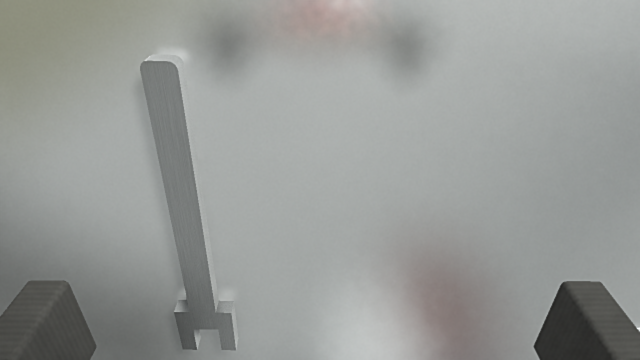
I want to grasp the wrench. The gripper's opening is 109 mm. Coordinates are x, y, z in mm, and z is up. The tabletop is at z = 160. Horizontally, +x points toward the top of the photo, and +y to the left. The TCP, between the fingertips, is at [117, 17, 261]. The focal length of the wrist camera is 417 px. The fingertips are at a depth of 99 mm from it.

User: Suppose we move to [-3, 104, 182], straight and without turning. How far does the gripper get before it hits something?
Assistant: All the way
